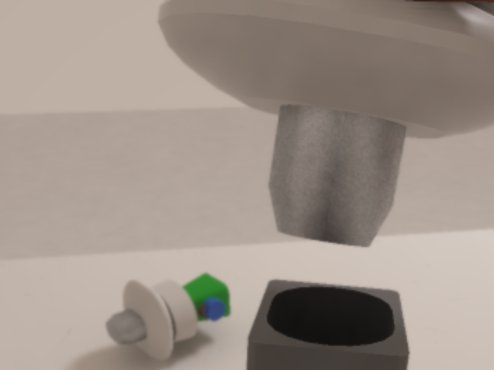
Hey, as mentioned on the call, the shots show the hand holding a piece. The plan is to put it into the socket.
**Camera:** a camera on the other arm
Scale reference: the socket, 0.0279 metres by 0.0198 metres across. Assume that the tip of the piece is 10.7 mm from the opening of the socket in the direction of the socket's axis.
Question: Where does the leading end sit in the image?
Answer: (324, 237)
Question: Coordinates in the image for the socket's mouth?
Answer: (331, 313)
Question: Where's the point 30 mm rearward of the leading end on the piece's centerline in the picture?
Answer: (356, 42)
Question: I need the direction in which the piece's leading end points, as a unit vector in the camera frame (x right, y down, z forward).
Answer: [-0.16, 0.97, 0.20]
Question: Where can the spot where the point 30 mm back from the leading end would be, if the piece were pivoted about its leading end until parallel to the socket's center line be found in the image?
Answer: (340, 36)
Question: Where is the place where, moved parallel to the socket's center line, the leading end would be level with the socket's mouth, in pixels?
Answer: (318, 300)
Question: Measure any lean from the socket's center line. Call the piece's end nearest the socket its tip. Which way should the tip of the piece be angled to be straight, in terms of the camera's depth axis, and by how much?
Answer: Away from the camera, 9.8°
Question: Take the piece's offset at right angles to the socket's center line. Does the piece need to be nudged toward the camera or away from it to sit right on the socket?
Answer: Toward it
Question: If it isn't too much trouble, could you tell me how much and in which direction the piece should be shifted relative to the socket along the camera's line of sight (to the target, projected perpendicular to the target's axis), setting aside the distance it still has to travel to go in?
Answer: 6.0 mm toward the camera
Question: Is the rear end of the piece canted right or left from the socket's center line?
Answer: Right
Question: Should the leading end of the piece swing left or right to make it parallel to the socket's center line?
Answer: Right
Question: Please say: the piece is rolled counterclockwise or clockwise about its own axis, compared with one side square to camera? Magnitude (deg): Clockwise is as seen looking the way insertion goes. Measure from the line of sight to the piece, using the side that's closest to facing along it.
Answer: Clockwise, 0.4°
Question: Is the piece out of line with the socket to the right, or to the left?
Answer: left
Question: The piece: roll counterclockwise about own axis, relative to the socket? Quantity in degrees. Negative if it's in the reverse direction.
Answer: 0.0
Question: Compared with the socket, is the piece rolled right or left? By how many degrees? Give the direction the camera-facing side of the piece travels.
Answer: 0.0°
